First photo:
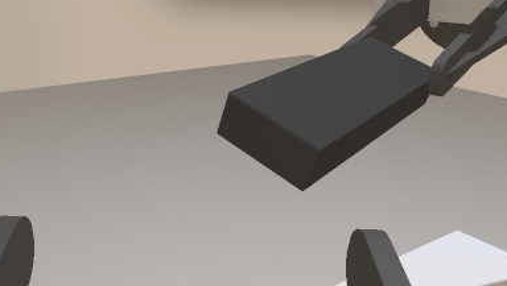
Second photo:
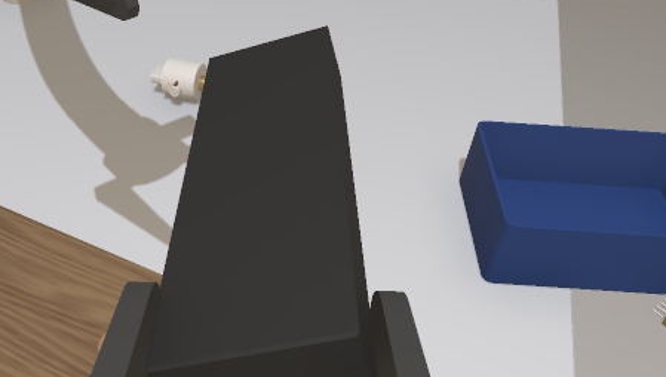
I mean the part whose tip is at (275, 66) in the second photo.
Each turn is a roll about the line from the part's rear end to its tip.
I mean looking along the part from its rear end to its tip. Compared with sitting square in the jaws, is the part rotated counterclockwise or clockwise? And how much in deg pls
counterclockwise, 19°
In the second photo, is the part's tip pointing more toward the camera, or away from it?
away
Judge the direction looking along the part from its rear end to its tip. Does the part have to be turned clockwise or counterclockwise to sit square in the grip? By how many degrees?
clockwise, 19°
